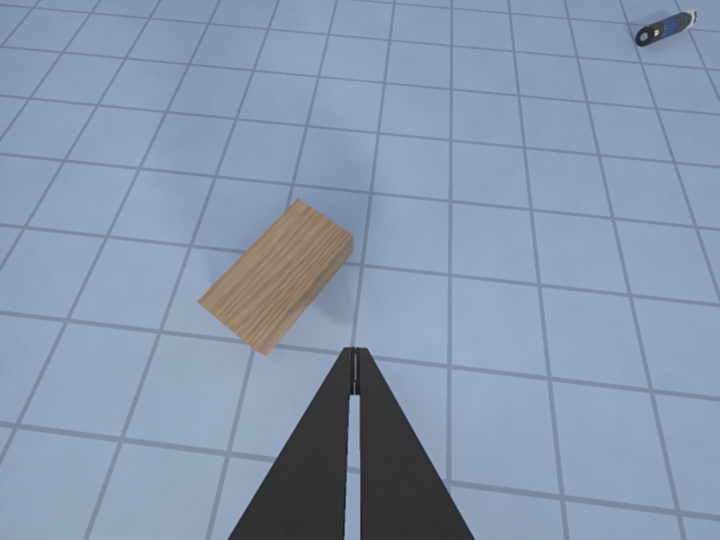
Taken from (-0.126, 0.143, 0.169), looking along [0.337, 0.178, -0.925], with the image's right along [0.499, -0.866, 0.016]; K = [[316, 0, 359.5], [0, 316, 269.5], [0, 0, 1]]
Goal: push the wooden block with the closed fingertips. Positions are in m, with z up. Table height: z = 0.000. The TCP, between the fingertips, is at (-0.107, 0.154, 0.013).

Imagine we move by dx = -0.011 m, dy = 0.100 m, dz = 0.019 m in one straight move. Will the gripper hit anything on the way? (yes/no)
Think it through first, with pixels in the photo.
Path of the gripper's tip: (355, 350) to (161, 256)
Height above the table: 0.013 m to 0.032 m
After 0.033 m, a finger hits the wooden block at (282, 317).
Answer: yes

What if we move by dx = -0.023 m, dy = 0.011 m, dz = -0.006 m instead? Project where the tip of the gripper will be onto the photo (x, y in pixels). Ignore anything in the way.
(312, 382)
